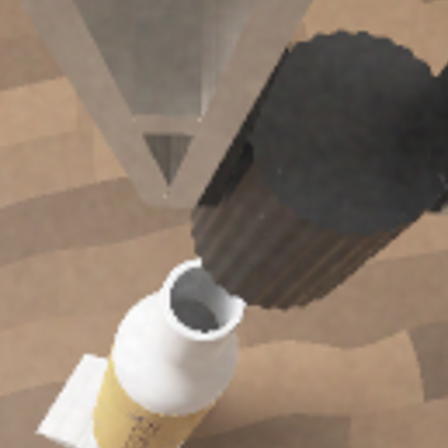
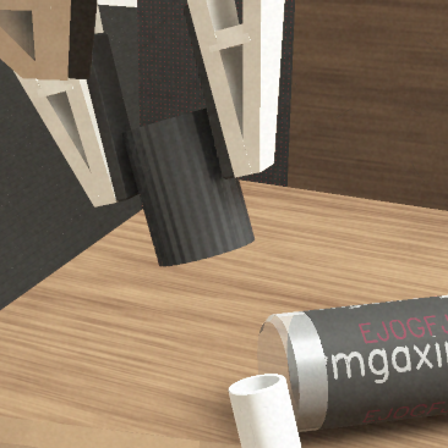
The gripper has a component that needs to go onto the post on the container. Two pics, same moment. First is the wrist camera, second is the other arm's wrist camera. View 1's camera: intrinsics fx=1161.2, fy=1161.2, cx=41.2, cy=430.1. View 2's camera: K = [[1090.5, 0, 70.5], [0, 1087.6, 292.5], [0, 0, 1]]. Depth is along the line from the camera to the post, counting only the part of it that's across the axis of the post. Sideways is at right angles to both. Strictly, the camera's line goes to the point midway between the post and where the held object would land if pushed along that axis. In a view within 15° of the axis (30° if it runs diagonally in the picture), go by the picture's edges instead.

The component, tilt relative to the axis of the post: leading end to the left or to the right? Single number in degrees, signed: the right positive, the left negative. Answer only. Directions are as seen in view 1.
-3
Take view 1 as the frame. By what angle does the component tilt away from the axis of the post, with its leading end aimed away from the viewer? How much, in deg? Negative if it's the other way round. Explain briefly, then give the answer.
If it were straight, the component would be seen about 24° from end-on
It's seen about 23° from end-on
Its tail end leans 24 - 23 = 1° toward the viewer, so its leading end points away from the viewer
Final answer: 1
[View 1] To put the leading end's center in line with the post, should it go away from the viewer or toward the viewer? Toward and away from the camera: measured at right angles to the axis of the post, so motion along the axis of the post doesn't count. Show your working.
View 1: leading end at (275, 226), post at (204, 299)
View 2: leading end at (206, 252), post at (256, 383)
Let g be the gap along the axis, d the offset away from view 1's camera, and s the offset to the right in view 1
s ≈ 3.1 mm
In view 1 it looks 10.3 mm out along the axis: 0.32 g + 0.95 d - 0.03 s = 10.3
In view 2 it looks 25.9 mm out along the axis: 0.96 g - 0.19 d + 0.21 s = 25.9
Solving: g = 26.7 mm, d = 2.0 mm
Final answer: Toward
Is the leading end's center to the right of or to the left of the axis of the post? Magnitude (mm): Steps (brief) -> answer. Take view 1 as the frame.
Leading end at (275, 226), post at (204, 299)
Gap along the axis ≈ 26.7 mm
Pushed straight on, it lands at (231, 298)
Its miss has a component of 23.5 px to the right
Scale that way ≈ 7.69 px/mm
Offset = 23.5 / 7.69 = 3.1 mm
Final answer: 3.1 mm right
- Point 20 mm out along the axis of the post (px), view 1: (231, 247)
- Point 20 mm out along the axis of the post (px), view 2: (232, 283)
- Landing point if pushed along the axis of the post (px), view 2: (238, 385)
